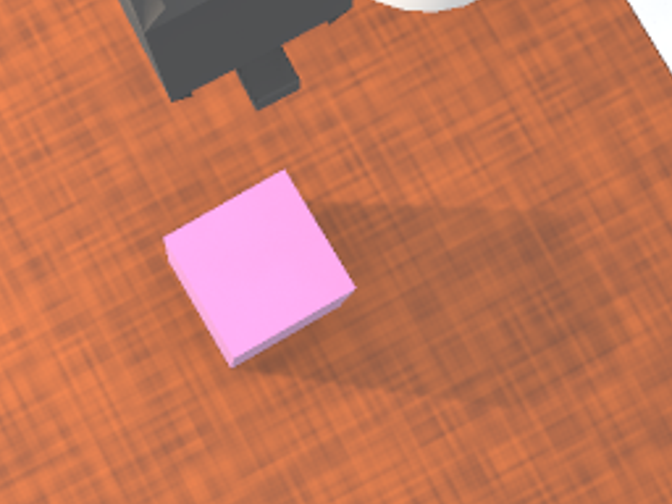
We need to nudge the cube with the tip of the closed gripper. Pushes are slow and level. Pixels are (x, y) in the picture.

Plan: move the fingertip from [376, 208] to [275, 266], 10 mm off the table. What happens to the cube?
It slides along with almost no turn.
